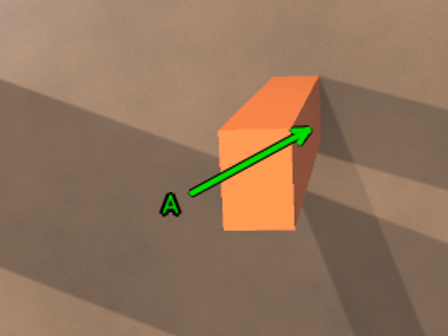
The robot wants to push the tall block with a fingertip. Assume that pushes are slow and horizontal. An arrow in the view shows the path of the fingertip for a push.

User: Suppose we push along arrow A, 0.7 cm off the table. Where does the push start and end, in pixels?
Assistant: From (192, 193) to (308, 130)

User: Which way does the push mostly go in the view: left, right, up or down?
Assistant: right

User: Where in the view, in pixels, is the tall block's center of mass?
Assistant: (281, 136)

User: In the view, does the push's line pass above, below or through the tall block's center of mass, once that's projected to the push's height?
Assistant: Below it

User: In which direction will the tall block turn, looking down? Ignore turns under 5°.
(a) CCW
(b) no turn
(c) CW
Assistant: a
